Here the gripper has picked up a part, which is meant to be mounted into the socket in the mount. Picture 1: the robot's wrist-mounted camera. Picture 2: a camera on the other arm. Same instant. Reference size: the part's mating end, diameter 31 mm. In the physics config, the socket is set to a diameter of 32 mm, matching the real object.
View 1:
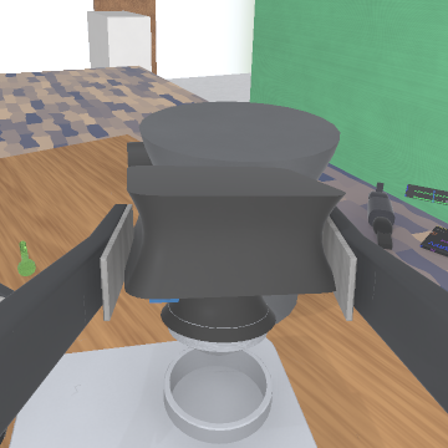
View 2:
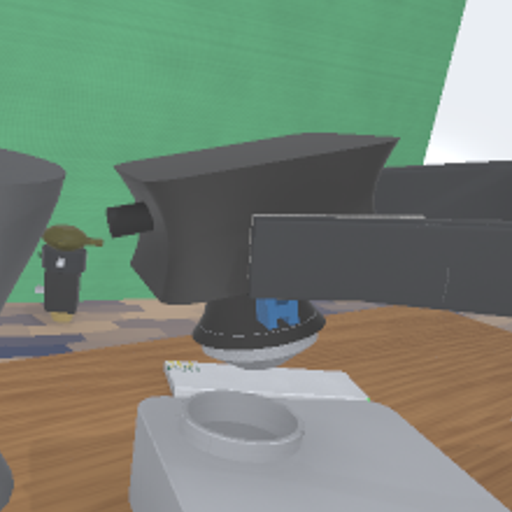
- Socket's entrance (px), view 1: (218, 380)

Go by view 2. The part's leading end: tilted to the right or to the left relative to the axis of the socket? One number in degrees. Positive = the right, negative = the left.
+15

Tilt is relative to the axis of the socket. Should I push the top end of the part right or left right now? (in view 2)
Right
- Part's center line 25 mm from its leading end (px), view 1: (220, 266)
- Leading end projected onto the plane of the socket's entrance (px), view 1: (215, 385)
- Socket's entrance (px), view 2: (242, 414)
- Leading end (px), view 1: (217, 344)
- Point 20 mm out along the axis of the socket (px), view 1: (219, 331)
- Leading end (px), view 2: (260, 361)

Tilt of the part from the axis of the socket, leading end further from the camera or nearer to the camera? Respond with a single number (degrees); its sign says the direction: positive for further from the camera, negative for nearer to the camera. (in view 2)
+2

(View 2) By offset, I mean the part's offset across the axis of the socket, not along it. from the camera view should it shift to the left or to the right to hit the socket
to the left

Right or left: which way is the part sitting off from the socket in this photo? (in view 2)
right
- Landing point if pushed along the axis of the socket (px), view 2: (250, 416)
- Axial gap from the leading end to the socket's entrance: 17 mm
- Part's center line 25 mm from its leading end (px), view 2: (252, 269)

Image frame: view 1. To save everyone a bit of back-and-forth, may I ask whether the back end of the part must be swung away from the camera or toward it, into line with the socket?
Toward

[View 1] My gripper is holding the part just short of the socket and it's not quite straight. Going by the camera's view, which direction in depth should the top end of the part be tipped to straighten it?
Toward the camera

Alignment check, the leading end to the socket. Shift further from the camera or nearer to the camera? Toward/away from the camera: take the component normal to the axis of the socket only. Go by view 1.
Further

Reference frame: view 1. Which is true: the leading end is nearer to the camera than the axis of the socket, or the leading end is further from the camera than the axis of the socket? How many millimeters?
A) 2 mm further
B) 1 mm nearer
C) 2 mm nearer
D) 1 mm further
C
